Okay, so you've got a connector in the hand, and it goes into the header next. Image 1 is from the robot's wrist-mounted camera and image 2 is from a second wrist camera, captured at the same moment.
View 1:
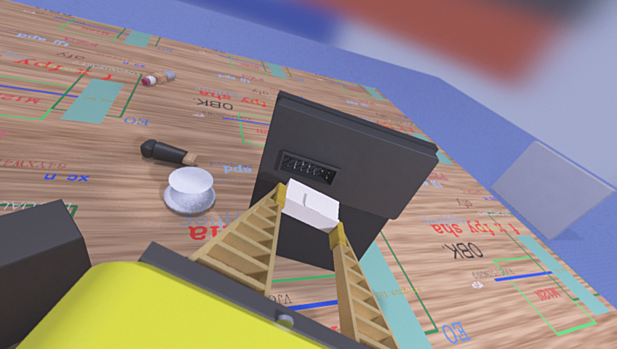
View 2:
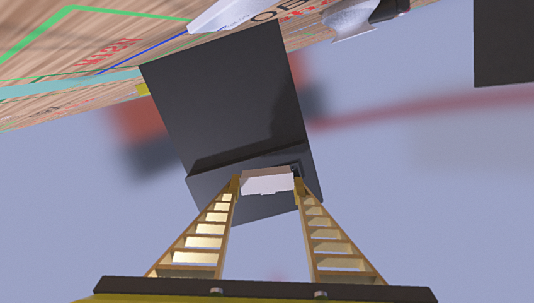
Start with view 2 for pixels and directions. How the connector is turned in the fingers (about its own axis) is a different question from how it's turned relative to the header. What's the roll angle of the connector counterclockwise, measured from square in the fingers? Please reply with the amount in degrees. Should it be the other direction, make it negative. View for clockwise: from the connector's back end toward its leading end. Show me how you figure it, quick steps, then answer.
Across its leading end, its midline runs from (243, 177) to (289, 172)
Square in the fingers, that would run from (243, 174) to (289, 176)
So it's rolled about 10° counterclockwise
Final answer: 10
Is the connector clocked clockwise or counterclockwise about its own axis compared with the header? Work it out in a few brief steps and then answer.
Across its leading end, its midline runs from (243, 177) to (289, 172)
Matched to the header, that would run from (244, 181) to (289, 168)
So it's rolled about 10° clockwise
Final answer: Clockwise
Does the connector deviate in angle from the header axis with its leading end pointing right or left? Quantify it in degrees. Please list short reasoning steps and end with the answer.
Leading end at (266, 175)
10 mm back along its center line: (266, 180)
If it were straight, that would be at (266, 181)
The difference has a component of 0.1 px right
At about 1.52 px/mm, that's 0.1 / 1.52 = 0.1 mm
Its back end leans asin(0.1 / 10) = 1° that way, so its leading end points left
Final answer: Left, 1°
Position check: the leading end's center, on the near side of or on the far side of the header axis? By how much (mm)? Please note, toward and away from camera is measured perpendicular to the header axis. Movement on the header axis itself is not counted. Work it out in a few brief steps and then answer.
View 2: leading end at (266, 175), header at (277, 177)
View 1: leading end at (311, 195), header at (308, 170)
Let g be the gap along the axis, d the offset away from view 2's camera, and s the offset to the right in view 2
s ≈ -7.7 mm
In view 2 it looks -2.6 mm out along the axis: 0.43 g + 0.9 d + 0.05 s = -2.6
In view 1 it looks 14.5 mm out along the axis: 0.57 g - 0.76 d - 0.31 s = 14.5
Solving: g = 11.0 mm, d = -7.7 mm
Final answer: Near side, 7.7 mm
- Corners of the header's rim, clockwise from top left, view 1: (284, 154), (337, 171), (330, 185), (279, 169)
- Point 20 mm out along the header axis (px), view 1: (304, 191)
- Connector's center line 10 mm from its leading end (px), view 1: (308, 207)
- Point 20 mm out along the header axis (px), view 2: (279, 190)
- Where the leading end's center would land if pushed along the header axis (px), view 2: (266, 168)
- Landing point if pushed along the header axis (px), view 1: (312, 184)
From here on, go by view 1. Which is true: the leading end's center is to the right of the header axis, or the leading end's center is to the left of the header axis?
Right
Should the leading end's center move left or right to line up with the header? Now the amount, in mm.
Left, 4.0 mm
